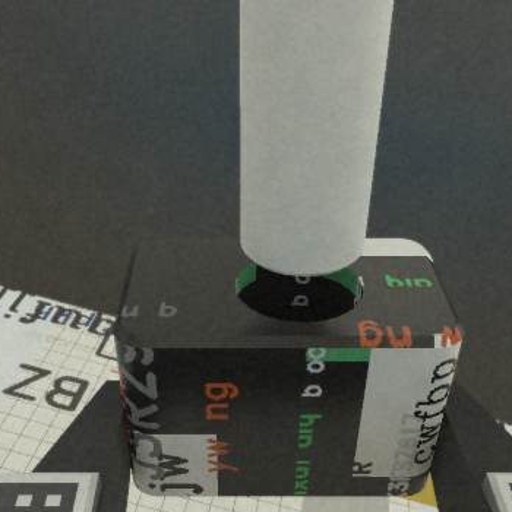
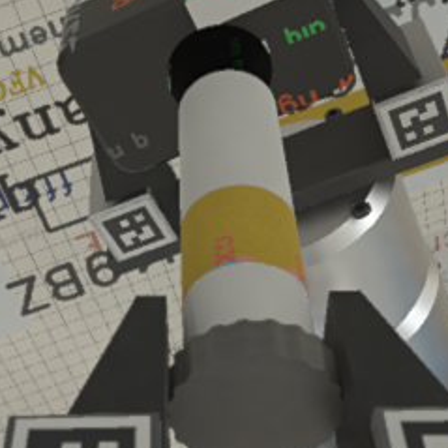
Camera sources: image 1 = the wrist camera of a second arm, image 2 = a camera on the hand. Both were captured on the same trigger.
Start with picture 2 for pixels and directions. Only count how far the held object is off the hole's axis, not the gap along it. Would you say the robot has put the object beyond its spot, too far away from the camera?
Yes
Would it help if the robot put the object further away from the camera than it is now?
No
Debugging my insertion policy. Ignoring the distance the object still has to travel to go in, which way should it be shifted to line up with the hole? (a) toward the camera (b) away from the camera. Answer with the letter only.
a
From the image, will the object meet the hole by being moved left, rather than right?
Yes
